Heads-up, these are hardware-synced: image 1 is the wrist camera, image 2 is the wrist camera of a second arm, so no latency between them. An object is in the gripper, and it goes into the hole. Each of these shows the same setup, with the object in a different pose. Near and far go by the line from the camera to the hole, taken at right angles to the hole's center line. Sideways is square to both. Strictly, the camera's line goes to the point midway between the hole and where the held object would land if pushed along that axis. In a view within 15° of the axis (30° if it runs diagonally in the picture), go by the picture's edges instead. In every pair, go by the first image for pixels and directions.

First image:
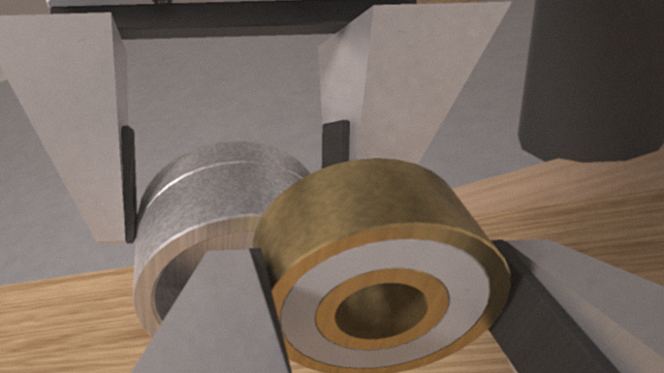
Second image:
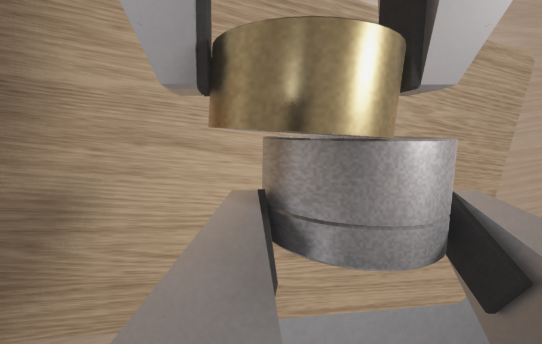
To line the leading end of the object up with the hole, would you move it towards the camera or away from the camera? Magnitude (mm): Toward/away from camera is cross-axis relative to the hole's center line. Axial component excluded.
10.7 mm away

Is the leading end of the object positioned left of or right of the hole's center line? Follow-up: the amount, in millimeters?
26.1 mm right

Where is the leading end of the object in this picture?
(352, 242)

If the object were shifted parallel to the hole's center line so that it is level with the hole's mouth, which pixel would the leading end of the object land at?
(350, 237)

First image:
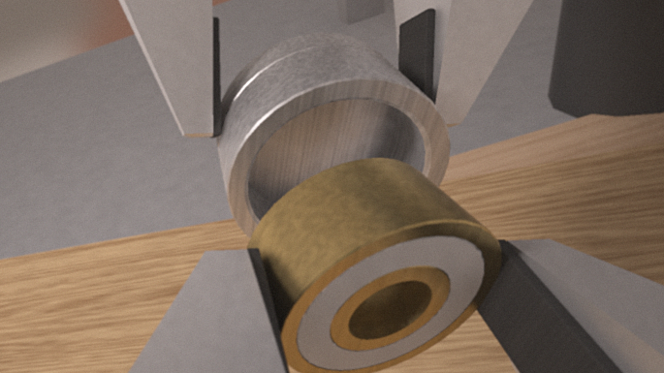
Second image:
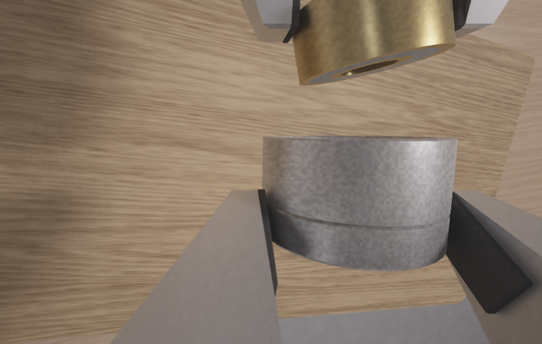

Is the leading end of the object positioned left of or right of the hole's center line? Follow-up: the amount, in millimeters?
5.0 mm left

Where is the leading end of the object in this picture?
(338, 243)

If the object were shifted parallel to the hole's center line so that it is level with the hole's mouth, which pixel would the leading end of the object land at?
(312, 186)

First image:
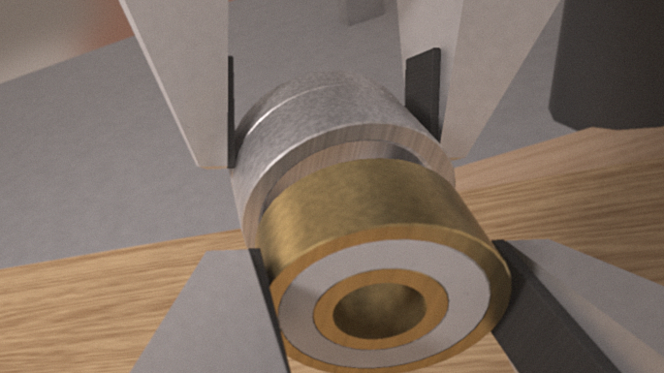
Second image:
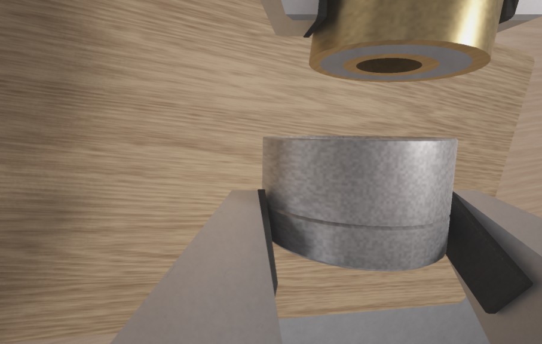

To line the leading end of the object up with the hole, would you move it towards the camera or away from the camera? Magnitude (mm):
10.3 mm away

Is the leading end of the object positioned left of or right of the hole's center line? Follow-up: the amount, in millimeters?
0.7 mm left

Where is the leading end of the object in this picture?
(355, 242)

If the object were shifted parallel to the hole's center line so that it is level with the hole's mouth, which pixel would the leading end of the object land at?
(328, 188)

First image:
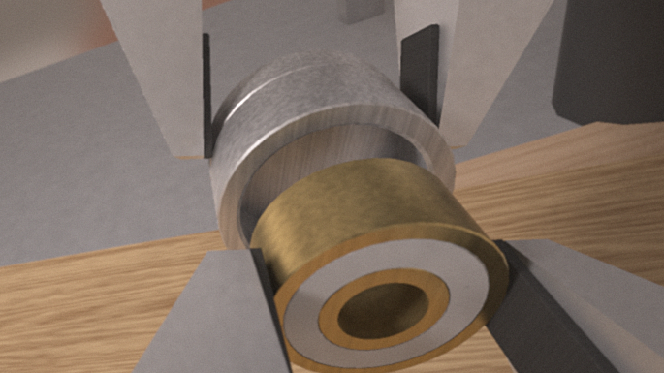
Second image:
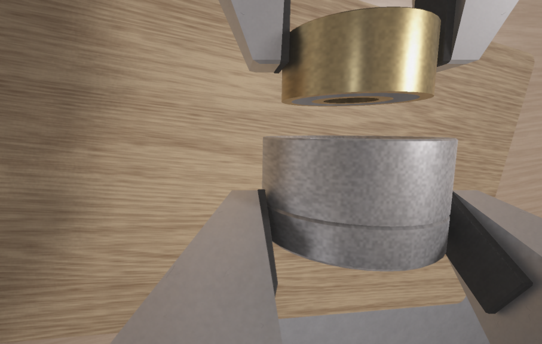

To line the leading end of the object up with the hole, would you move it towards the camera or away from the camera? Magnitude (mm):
0.0 mm

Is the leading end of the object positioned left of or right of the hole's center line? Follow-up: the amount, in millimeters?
0.0 mm

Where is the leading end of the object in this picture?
(348, 242)

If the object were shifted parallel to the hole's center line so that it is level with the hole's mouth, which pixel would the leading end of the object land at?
(333, 210)

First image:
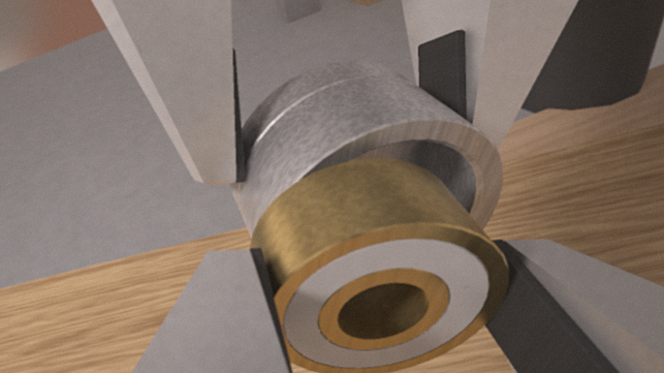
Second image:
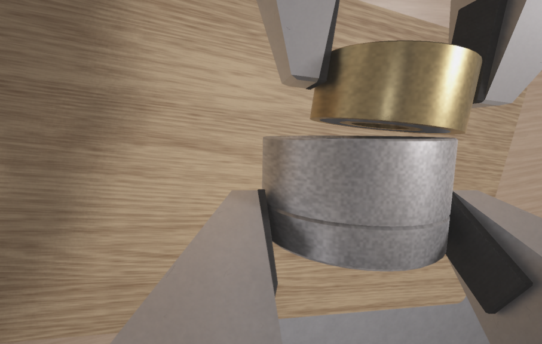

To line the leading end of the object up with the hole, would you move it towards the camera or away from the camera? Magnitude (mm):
5.6 mm away

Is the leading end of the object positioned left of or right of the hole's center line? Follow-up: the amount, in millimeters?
6.8 mm left

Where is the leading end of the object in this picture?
(348, 242)

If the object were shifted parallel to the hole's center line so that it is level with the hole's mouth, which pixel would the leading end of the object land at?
(342, 232)

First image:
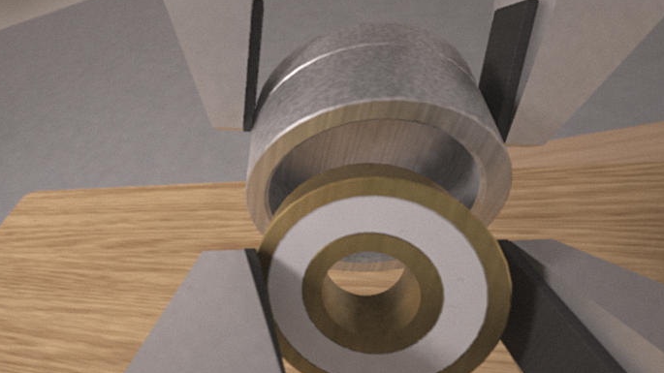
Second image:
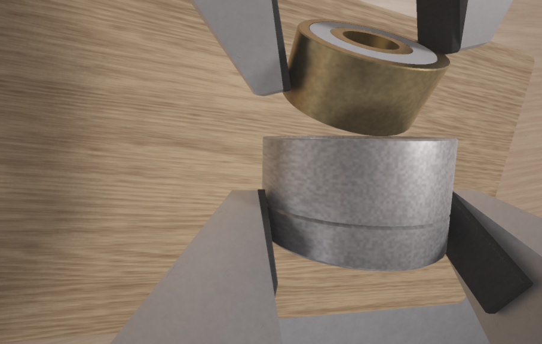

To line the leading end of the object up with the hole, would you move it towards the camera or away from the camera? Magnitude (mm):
5.1 mm towards

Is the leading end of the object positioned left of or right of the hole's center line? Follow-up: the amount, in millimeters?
1.9 mm left

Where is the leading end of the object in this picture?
(363, 260)

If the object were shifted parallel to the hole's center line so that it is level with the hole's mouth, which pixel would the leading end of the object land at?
(359, 218)
